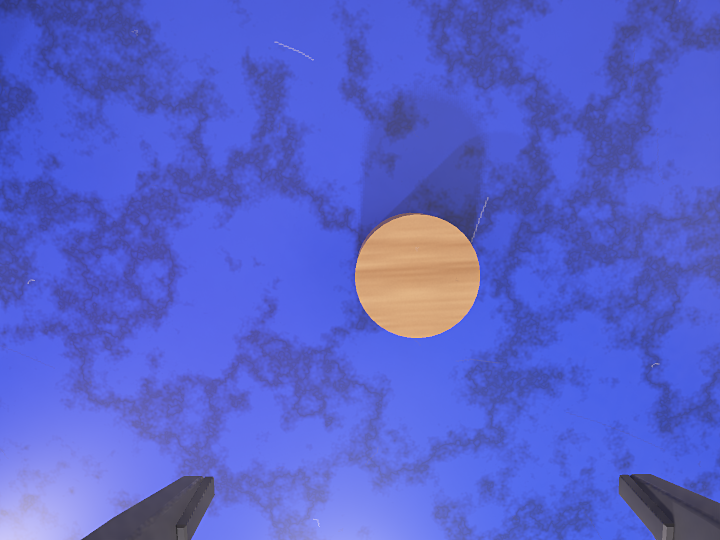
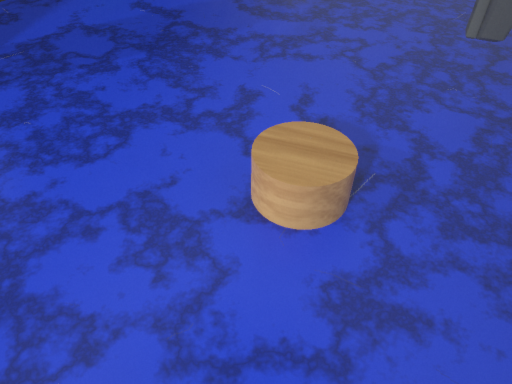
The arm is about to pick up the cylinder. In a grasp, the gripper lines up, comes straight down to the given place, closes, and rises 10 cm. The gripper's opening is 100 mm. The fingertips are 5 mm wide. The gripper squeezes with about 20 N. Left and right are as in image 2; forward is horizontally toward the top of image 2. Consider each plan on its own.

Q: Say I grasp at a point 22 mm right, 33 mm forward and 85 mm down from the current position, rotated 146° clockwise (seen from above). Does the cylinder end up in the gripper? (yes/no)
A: yes

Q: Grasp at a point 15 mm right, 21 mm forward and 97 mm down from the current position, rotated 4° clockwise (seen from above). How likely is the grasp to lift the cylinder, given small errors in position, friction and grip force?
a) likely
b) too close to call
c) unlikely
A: b

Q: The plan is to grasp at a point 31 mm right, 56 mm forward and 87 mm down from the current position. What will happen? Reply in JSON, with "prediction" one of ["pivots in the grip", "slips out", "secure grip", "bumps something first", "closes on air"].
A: {"prediction": "slips out"}

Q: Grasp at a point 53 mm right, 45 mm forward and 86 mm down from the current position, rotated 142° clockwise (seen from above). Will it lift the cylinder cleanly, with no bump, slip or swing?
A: No.

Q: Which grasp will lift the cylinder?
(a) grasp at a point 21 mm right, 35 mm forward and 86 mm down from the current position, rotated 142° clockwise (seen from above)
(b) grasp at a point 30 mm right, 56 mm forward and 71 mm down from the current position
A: (a)

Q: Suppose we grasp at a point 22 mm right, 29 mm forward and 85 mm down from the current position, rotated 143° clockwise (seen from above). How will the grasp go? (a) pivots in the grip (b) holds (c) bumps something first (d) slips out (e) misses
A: b

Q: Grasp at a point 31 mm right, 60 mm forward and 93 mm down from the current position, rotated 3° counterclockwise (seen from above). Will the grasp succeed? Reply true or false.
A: false

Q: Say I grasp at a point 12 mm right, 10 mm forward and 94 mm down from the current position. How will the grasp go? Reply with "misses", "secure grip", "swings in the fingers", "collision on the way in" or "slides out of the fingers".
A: slides out of the fingers
